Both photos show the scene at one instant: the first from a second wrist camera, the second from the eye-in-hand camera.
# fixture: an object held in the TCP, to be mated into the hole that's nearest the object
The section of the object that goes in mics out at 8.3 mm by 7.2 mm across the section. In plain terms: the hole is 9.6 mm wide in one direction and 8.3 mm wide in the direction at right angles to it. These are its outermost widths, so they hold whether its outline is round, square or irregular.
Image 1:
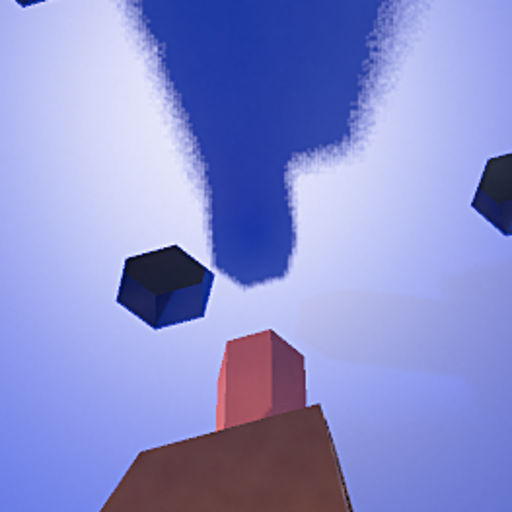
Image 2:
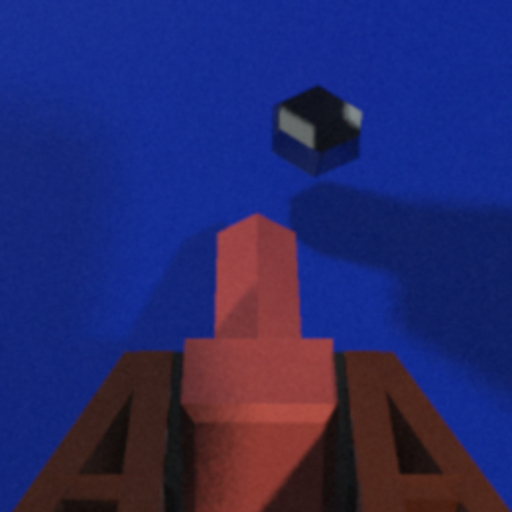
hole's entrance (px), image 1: (165, 288)
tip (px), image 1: (260, 368)
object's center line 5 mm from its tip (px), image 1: (260, 395)
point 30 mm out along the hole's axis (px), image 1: (164, 494)
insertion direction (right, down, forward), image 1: [-0.04, -0.65, 0.76]
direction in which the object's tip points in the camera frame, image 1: [0.00, -0.55, 0.84]
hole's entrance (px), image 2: (316, 132)
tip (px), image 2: (256, 252)
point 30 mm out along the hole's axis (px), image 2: (278, 286)
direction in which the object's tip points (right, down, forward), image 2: [0.00, -0.55, 0.84]
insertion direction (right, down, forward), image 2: [0.14, -0.54, 0.83]
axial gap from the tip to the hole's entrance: 11 mm
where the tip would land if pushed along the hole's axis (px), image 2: (270, 201)
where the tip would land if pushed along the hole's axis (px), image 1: (256, 302)
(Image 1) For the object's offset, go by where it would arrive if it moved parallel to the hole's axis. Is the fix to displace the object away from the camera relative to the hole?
No
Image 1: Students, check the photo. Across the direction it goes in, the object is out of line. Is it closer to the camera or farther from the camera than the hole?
Farther
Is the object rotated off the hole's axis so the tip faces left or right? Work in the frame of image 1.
right
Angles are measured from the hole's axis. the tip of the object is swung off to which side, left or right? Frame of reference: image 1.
right
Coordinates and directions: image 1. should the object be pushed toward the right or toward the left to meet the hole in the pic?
toward the left
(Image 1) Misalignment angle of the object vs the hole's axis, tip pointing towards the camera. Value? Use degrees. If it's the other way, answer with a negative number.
-8
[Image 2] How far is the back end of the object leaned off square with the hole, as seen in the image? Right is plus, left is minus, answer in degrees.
8°
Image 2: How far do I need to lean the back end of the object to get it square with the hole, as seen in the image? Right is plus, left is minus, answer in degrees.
-8°
